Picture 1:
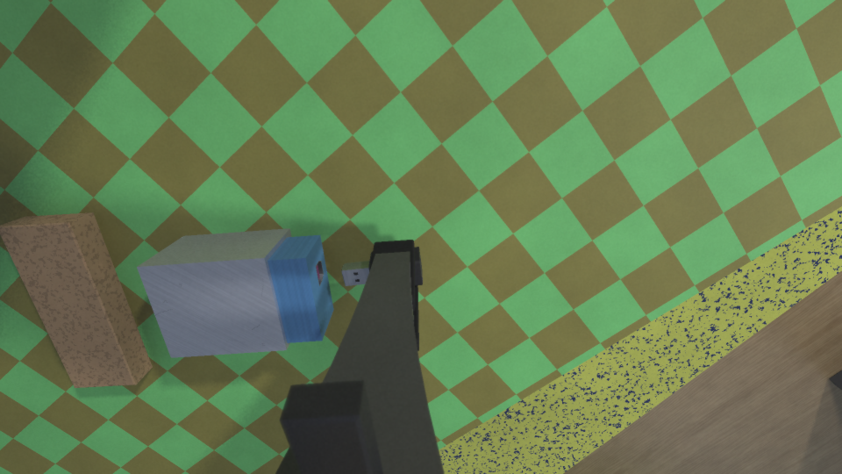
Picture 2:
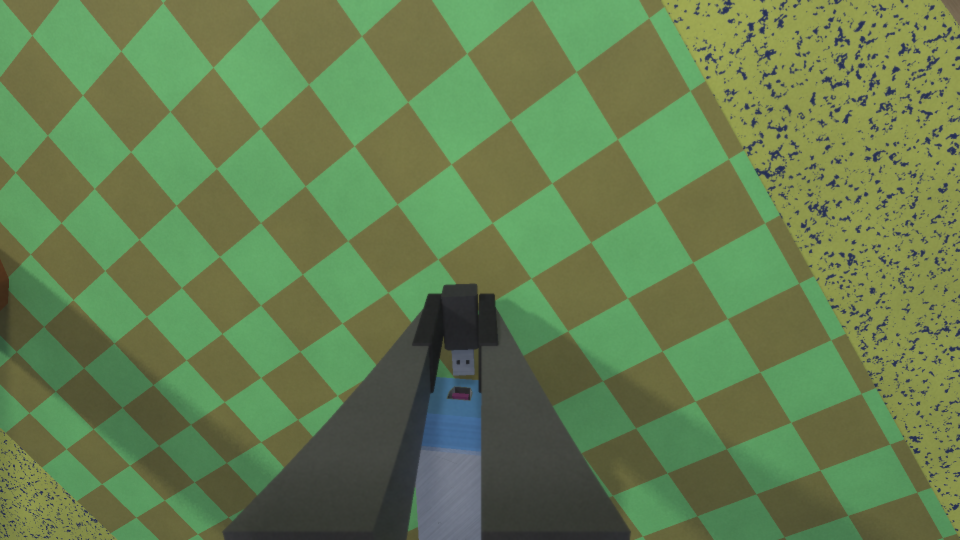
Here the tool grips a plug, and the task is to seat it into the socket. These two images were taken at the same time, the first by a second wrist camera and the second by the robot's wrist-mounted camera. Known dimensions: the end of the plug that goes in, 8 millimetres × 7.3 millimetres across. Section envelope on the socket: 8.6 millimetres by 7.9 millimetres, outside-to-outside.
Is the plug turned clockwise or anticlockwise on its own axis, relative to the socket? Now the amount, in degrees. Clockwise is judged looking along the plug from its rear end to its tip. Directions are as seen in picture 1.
anticlockwise, 8°
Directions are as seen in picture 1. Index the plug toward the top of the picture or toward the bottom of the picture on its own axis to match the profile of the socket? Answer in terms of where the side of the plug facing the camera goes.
up
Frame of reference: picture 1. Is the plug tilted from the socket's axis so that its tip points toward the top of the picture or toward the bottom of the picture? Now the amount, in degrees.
down, 2°
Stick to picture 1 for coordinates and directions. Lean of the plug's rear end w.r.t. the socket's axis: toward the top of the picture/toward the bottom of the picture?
up
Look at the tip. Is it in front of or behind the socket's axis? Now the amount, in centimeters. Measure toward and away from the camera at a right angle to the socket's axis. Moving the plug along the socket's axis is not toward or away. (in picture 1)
behind, 0.1 cm
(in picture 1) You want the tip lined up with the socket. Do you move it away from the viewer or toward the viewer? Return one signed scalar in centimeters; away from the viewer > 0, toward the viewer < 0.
-0.1
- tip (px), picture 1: [344, 273]
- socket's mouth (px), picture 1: [319, 271]
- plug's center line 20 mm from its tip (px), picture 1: [390, 268]
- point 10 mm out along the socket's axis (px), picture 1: [343, 270]
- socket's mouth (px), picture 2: [460, 393]
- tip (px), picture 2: [464, 370]
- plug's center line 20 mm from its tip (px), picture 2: [461, 322]
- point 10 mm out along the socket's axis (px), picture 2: [460, 370]
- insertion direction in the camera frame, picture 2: [0.00, 0.95, 0.31]
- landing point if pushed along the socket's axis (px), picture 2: [464, 393]
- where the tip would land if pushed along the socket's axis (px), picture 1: [320, 275]
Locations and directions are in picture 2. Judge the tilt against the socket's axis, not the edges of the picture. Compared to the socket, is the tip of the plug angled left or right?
Right.
